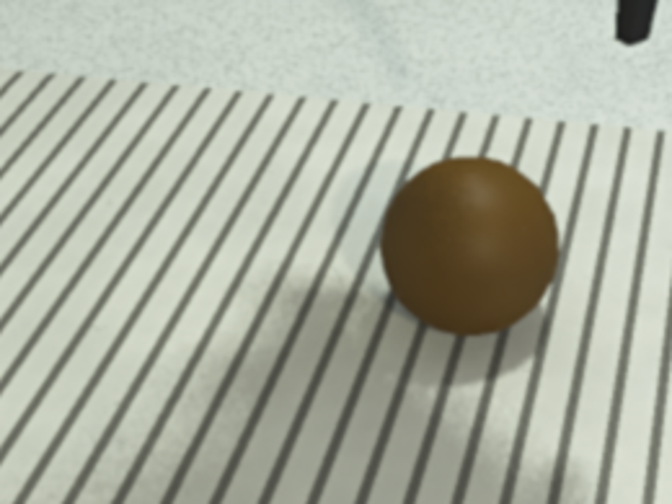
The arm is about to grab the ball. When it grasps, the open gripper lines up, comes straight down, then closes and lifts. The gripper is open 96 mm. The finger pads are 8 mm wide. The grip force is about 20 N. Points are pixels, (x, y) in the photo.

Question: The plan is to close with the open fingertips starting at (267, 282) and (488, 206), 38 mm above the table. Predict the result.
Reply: A finger hits the ball on the way in.
